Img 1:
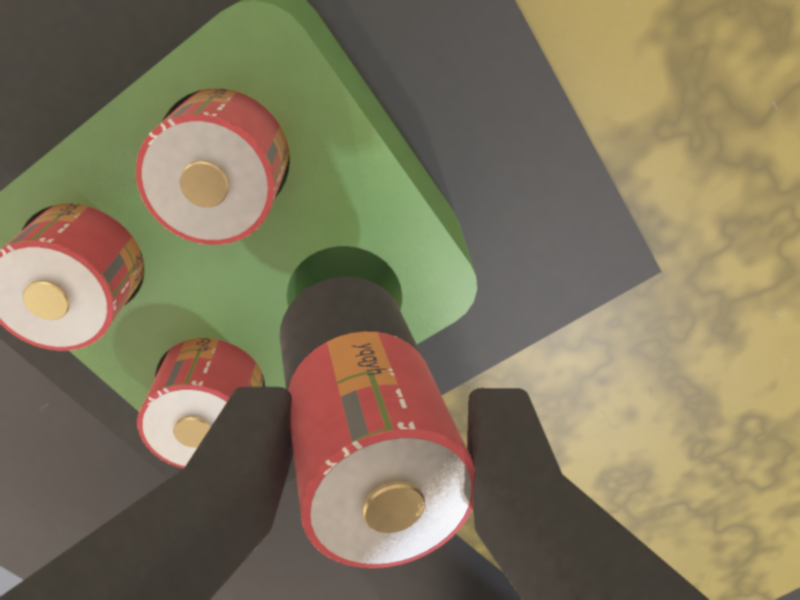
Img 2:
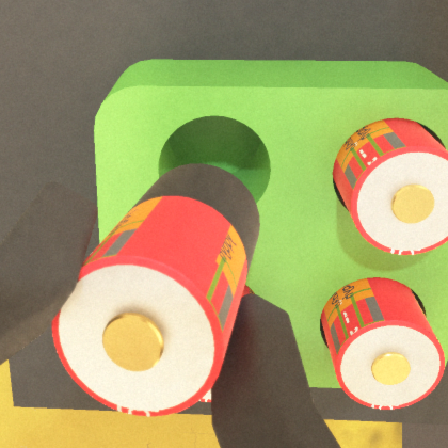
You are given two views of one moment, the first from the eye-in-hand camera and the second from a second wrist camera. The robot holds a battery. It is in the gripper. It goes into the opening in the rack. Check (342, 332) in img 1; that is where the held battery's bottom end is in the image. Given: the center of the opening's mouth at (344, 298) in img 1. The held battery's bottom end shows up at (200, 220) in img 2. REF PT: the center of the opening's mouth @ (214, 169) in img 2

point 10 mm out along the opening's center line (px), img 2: (213, 184)
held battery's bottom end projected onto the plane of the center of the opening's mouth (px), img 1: (345, 282)
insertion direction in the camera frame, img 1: [-0.04, -0.49, 0.87]
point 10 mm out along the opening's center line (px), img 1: (343, 319)
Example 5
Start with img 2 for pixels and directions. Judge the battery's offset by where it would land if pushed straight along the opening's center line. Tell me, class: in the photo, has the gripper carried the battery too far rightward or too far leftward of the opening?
It has carried it too far leftward.
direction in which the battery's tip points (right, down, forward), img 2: [0.23, -0.25, 0.94]
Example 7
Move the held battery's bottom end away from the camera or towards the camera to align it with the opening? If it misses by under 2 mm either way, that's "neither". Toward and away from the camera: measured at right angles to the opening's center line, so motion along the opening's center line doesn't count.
towards
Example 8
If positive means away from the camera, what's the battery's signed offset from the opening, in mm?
+3.4 mm
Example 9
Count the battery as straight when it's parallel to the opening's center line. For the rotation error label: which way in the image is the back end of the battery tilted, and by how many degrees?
Left, 10°
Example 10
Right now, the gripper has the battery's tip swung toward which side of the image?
Right
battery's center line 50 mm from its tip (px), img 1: (393, 504)
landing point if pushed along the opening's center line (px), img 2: (202, 182)
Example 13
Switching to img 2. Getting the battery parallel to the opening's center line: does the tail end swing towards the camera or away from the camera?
away
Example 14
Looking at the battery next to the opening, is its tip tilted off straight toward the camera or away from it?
Its tip is tilted off away from the camera.
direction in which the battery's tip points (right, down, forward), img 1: [-0.22, -0.45, 0.87]
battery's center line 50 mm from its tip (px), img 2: (134, 339)
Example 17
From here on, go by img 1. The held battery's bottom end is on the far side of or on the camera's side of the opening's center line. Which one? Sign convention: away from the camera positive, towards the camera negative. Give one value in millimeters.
-4.4
